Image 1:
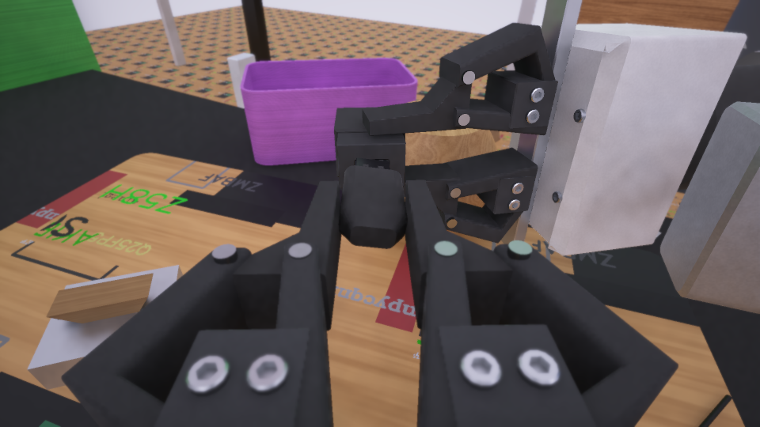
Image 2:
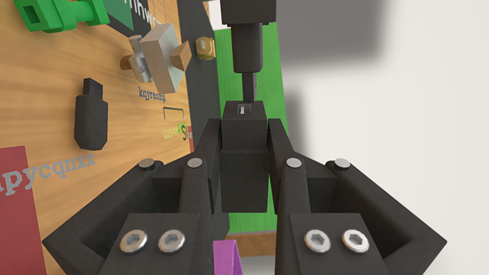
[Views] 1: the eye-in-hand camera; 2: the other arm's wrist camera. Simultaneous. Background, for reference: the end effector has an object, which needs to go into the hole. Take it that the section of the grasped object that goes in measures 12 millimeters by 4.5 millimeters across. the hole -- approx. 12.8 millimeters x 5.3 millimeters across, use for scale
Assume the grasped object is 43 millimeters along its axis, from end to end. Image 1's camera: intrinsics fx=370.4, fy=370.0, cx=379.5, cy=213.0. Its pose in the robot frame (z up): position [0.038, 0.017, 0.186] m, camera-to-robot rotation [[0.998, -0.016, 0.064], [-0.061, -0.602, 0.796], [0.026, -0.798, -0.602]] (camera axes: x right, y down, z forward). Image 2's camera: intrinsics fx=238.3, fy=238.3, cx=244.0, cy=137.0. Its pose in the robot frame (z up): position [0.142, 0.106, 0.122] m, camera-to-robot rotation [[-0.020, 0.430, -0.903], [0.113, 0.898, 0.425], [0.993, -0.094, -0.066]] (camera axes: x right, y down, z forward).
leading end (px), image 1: (372, 164)
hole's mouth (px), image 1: (371, 166)
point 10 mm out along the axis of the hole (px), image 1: (373, 177)
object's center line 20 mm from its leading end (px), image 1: (372, 192)
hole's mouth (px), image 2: (244, 108)
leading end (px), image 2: (250, 99)
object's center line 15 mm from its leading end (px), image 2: (248, 62)
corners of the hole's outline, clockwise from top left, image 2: (238, 104), (250, 104), (250, 113), (238, 113)
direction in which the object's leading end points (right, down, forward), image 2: [0.05, 0.92, 0.39]
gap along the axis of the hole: 0.0043 m
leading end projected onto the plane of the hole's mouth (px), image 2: (250, 108)
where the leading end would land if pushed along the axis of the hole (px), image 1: (371, 160)
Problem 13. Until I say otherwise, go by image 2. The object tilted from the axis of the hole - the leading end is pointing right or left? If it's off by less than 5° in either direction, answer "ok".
ok
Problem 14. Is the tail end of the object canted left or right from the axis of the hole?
left
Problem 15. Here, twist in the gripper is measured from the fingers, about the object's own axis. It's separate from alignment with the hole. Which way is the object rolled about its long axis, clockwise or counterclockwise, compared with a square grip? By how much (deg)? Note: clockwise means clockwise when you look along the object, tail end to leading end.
8.3° clockwise
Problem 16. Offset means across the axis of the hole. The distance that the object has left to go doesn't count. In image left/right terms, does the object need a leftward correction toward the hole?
Yes
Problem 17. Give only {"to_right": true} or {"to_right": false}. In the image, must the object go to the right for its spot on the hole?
{"to_right": false}
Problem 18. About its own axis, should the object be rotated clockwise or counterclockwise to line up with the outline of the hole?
counterclockwise
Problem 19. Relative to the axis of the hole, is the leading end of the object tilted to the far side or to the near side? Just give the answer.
near side
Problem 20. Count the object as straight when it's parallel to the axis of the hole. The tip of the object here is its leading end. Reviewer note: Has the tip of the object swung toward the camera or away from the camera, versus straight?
The tip has swung 2.3° toward the camera.
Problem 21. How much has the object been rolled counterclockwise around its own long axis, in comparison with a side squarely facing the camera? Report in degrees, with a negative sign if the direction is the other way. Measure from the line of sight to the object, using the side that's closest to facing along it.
-7.6
